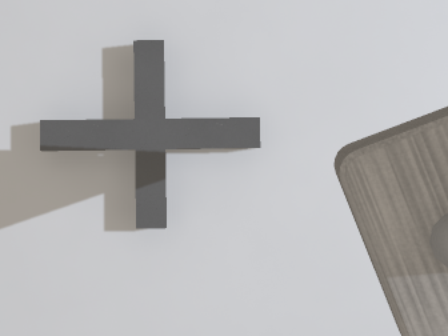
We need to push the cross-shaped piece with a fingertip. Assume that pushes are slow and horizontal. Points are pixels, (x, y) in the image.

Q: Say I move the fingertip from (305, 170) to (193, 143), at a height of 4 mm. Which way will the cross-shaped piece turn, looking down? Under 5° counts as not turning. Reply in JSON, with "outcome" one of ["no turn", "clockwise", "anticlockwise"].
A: {"outcome": "anticlockwise"}
